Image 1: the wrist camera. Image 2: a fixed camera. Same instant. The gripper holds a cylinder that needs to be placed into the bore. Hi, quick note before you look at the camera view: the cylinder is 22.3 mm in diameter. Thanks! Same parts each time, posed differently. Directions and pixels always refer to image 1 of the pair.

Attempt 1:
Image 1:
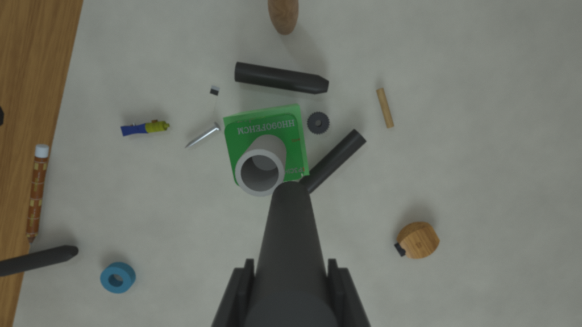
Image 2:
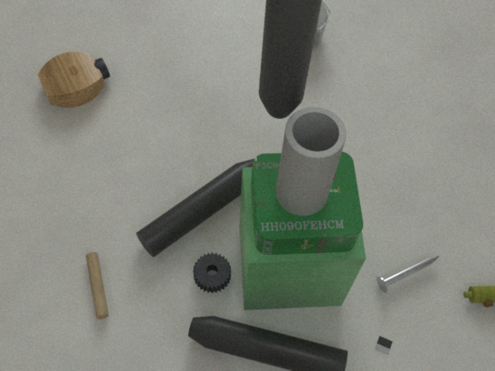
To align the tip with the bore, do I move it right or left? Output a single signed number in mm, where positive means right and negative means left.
-21.2

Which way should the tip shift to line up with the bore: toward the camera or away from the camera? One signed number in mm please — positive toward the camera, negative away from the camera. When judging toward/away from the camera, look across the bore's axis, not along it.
+8.4

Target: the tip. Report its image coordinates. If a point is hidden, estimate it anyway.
[291, 192]

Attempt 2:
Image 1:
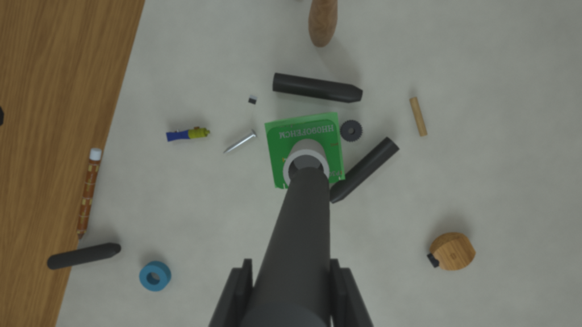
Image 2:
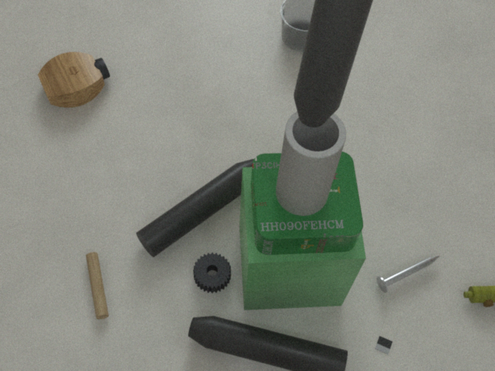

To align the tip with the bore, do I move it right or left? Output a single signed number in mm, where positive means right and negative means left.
-3.4

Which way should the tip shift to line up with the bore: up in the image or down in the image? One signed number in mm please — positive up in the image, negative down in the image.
+0.1

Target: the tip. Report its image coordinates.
[311, 177]

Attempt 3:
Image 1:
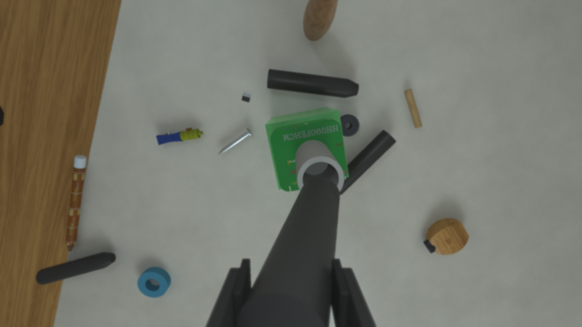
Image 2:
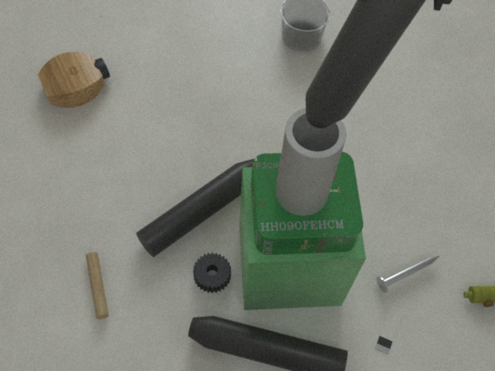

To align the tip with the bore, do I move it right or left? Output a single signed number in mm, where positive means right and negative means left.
+0.8

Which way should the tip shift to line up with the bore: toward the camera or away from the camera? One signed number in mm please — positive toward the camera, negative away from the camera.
+2.3

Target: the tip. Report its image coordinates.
[322, 187]
